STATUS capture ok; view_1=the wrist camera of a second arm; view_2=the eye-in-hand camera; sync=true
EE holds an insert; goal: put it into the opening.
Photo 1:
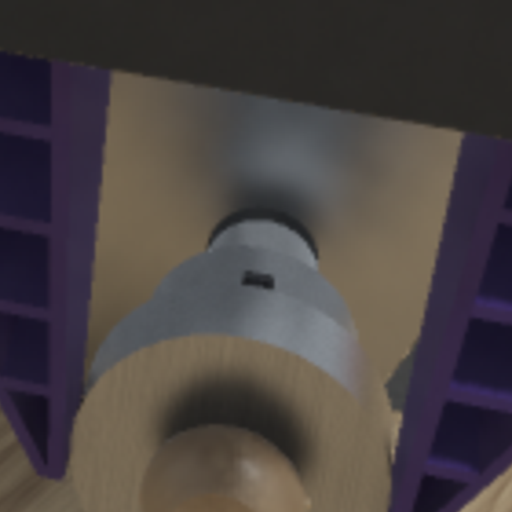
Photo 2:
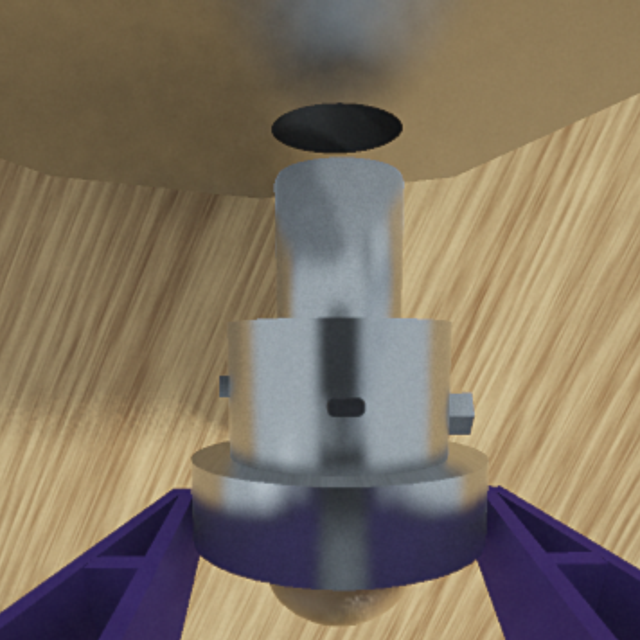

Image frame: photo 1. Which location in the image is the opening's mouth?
(262, 257)
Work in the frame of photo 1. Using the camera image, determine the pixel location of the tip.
(261, 267)
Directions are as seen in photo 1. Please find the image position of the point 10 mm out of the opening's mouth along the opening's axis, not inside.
(256, 291)
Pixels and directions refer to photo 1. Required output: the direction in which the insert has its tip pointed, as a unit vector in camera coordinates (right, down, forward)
[0.19, -0.32, 0.93]
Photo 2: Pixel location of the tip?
(339, 177)
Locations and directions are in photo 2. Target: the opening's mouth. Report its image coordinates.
(336, 131)
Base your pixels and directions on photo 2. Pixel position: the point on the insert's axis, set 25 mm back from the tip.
(338, 364)
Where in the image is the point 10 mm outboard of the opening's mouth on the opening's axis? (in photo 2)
(336, 207)
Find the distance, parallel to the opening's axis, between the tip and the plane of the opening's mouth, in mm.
6.8 mm
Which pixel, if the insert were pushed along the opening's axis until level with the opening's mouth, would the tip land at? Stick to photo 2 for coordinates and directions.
(339, 124)
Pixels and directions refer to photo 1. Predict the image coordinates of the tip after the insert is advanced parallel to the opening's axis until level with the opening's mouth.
(265, 244)
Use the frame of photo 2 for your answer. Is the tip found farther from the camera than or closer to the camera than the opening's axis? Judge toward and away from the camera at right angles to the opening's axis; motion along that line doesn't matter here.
closer
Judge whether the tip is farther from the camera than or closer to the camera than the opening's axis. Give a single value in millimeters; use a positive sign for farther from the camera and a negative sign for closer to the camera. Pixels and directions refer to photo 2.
-2.5
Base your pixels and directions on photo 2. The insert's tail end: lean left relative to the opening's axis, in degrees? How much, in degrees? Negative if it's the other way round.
0
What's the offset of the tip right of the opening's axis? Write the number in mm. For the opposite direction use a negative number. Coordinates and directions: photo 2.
0.3
